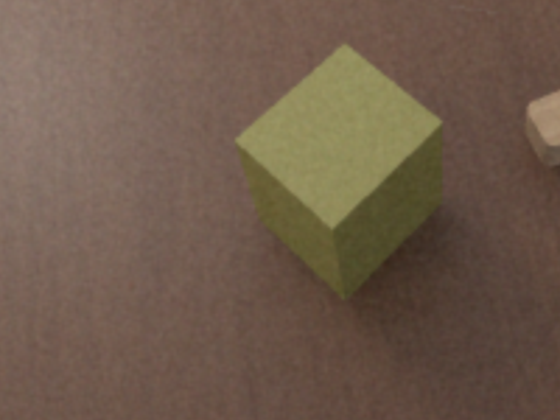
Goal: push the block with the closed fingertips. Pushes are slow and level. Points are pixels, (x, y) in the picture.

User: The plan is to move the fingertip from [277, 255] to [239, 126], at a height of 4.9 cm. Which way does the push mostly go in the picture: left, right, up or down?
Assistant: up

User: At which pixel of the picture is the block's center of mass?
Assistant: [345, 173]

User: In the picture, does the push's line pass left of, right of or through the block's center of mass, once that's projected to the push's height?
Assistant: Left of it

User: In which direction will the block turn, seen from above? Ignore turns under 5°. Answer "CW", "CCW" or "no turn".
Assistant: CW
